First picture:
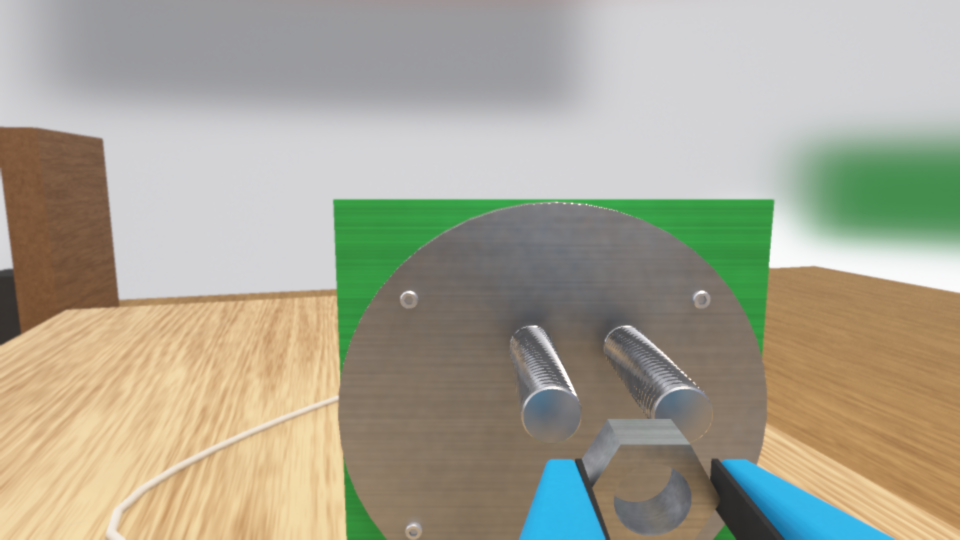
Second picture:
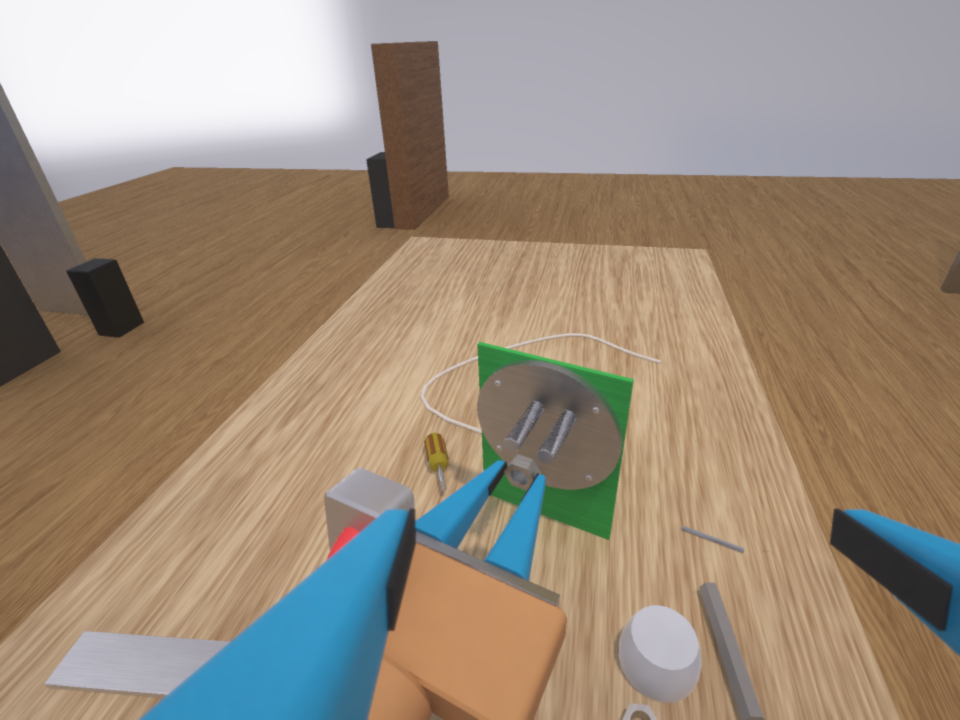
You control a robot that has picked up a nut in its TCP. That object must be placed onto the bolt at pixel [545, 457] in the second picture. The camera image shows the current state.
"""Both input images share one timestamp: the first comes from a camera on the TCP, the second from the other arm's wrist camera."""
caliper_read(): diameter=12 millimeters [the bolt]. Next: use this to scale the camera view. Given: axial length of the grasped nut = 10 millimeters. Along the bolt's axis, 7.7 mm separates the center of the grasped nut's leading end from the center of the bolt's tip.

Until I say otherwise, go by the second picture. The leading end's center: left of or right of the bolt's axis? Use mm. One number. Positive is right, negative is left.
-7.5

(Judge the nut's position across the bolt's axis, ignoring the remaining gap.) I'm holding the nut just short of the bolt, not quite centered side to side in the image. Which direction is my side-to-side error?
Leftward.

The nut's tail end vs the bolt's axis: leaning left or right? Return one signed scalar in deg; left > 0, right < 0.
0

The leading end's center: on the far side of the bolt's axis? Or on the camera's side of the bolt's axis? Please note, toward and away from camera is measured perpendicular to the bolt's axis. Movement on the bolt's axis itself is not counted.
Far side

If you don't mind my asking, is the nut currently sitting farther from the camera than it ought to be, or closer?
farther

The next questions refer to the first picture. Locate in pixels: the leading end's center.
(636, 469)

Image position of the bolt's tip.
(683, 416)

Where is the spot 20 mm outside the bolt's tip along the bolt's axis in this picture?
(726, 467)

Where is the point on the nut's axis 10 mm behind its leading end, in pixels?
(652, 499)

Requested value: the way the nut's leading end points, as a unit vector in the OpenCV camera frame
[0.00, -0.16, 0.99]

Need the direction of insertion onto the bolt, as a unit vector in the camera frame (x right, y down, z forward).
[0.00, -0.16, 0.99]

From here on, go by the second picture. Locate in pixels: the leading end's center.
(525, 467)

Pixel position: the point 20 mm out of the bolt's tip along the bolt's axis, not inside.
(533, 477)

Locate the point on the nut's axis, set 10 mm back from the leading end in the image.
(519, 477)

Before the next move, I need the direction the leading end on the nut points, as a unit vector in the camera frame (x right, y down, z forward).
[0.47, -0.48, 0.74]

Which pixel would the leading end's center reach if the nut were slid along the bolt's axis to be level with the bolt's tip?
(530, 459)

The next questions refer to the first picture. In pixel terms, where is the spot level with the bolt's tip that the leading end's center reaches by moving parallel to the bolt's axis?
(625, 449)
